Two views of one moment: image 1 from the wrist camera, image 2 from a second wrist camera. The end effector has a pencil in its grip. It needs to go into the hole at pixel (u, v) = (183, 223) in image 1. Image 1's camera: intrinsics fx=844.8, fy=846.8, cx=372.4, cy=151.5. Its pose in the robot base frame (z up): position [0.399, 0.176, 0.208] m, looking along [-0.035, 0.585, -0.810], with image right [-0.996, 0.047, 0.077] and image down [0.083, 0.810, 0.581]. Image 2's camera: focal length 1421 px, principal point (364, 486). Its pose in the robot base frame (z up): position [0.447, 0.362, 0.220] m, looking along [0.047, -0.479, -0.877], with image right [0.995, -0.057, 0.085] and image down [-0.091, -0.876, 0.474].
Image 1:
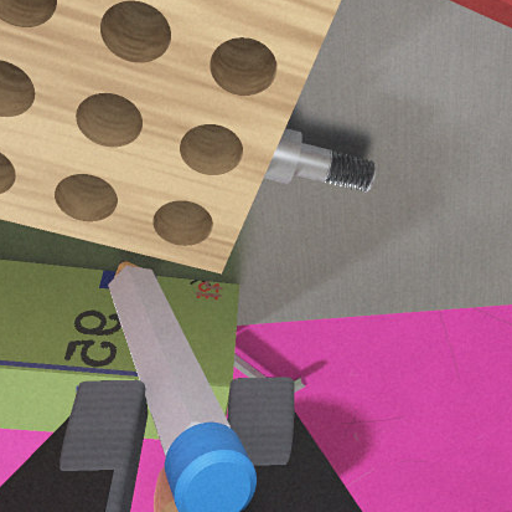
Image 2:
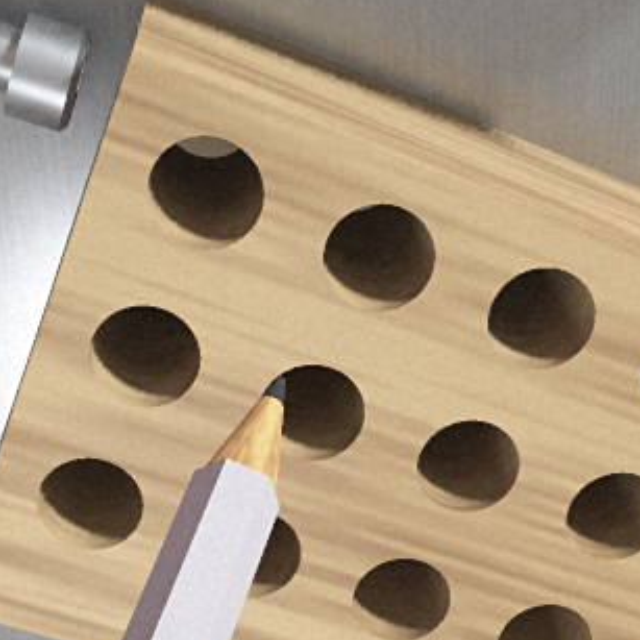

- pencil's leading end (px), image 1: (122, 262)
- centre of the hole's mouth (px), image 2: (205, 193)
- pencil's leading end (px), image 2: (281, 379)
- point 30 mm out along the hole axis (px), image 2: (202, 276)
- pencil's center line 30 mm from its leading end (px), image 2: (195, 592)
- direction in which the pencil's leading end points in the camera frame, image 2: [0.25, -0.75, 0.61]
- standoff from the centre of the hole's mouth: 2.8 cm
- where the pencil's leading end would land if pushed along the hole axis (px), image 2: (274, 292)
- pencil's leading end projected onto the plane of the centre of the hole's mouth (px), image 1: (141, 182)
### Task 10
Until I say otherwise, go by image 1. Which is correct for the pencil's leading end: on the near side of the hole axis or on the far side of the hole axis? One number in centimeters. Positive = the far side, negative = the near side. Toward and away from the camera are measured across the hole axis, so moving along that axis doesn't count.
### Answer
-1.1
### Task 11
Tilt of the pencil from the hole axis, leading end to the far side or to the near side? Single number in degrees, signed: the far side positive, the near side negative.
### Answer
27
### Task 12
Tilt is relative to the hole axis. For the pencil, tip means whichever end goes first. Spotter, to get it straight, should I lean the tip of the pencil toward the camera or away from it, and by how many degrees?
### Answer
Toward the camera, 27°
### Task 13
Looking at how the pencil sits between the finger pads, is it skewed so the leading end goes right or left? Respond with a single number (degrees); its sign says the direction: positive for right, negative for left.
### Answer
-18
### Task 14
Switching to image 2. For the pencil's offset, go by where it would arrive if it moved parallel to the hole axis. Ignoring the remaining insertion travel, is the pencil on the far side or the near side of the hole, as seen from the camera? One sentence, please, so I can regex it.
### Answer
It is on the far side.
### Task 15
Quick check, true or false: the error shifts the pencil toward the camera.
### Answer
False
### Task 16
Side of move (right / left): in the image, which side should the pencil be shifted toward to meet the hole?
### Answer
Left
